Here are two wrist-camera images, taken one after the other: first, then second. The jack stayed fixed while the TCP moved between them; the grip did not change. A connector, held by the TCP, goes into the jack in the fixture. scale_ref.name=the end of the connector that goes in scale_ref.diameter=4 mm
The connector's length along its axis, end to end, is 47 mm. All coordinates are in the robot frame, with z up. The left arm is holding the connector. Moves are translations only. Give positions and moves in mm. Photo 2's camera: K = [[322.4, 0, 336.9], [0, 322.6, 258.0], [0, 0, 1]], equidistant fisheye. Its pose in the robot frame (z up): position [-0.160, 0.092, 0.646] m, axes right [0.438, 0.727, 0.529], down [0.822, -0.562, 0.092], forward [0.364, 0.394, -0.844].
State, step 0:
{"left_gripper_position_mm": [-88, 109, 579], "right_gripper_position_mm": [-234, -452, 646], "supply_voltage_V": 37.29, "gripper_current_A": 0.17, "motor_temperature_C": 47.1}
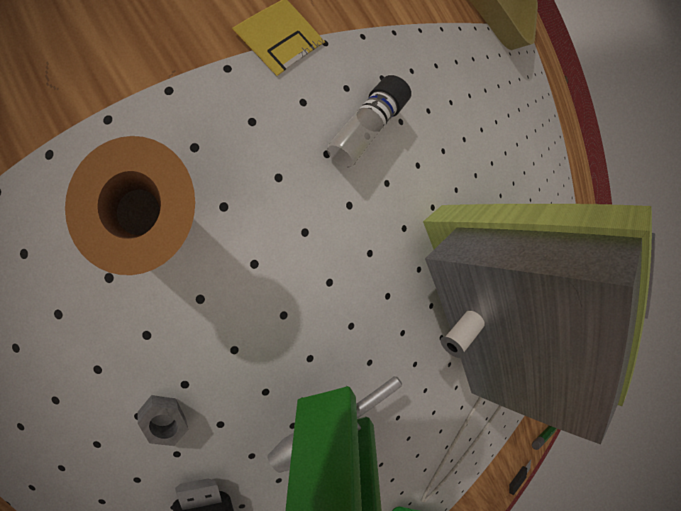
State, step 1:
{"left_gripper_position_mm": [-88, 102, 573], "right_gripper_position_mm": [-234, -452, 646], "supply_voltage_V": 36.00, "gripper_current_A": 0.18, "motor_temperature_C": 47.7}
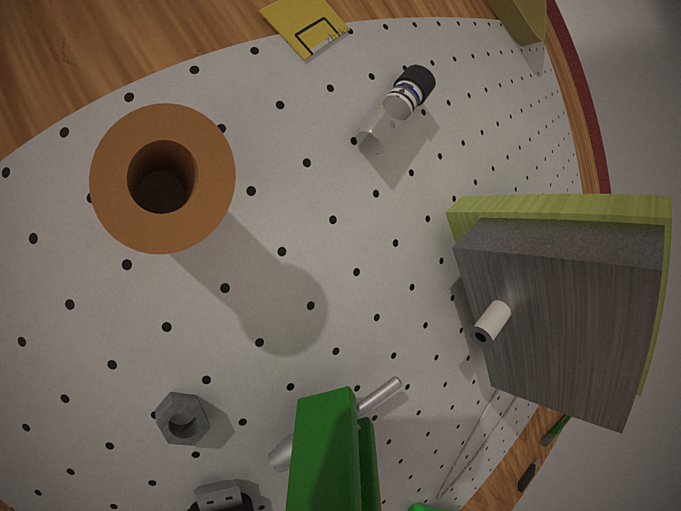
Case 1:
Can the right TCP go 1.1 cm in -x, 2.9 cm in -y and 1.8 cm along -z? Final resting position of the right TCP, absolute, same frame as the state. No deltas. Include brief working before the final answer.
Now at [-234, -452, 646]
Move by [-11, -29, -18]
x: -234 - 11 = -245
y: -452 - 29 = -481
z: 646 - 18 = 628
Answer: [-245, -481, 628]
